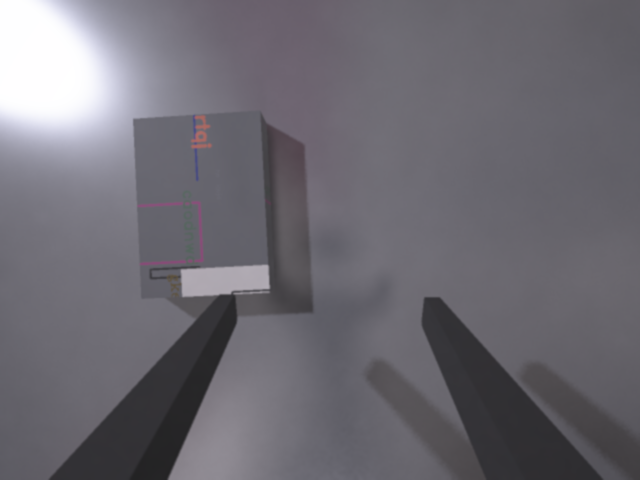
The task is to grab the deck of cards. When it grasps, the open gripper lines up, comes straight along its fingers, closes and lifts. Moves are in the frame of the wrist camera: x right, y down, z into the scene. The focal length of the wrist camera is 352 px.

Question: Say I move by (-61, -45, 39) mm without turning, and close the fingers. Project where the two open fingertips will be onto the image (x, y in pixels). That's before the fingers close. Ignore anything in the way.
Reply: (134, 204) and (278, 205)

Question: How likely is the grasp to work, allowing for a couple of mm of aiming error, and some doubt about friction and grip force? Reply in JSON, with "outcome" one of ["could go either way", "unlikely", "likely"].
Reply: {"outcome": "likely"}

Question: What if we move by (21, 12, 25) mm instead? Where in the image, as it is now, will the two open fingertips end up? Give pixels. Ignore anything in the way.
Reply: (294, 321) and (452, 324)

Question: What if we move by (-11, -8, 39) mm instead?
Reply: (233, 276) and (378, 278)

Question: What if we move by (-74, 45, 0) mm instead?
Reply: (49, 421) and (232, 425)

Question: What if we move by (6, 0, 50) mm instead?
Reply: (270, 289) and (407, 291)
